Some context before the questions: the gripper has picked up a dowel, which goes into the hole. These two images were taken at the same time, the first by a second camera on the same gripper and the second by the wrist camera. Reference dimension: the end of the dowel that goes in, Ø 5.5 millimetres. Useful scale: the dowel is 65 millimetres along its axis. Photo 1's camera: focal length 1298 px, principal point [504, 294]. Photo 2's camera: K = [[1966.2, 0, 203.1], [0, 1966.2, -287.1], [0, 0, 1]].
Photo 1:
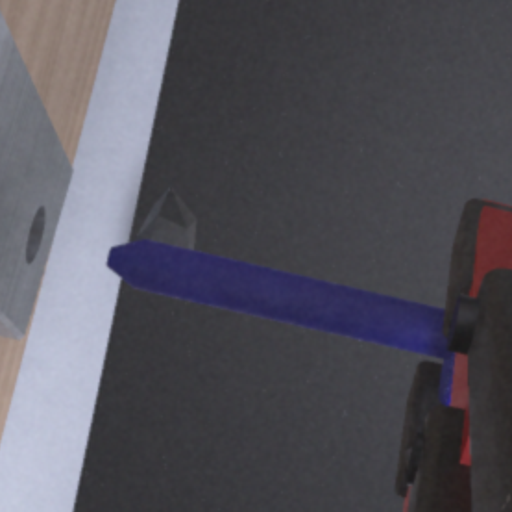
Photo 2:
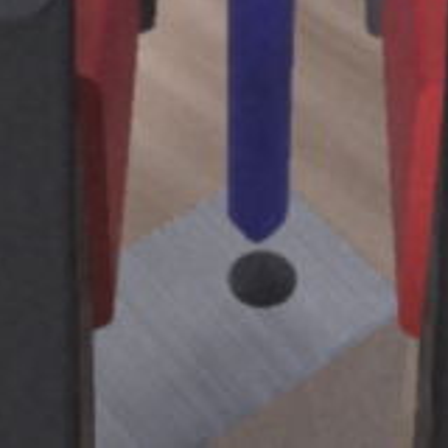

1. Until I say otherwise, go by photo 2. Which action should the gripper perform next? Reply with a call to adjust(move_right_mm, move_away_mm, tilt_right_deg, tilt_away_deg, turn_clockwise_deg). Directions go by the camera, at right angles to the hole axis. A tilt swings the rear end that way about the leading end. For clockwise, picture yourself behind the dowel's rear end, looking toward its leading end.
adjust(0.5, 1.5, 0, 0, 0)
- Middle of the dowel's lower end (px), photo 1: [109, 256]
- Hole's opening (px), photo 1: [35, 235]
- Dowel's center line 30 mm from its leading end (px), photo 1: [379, 319]
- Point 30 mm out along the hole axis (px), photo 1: [306, 297]
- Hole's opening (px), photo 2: [262, 279]
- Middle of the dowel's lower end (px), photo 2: [257, 233]
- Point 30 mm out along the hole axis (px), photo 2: [266, 51]
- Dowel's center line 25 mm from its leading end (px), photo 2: [260, 35]
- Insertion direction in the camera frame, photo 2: [0.01, 0.81, 0.59]
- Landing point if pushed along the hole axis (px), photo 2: [256, 291]
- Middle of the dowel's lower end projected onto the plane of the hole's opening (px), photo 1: [31, 238]
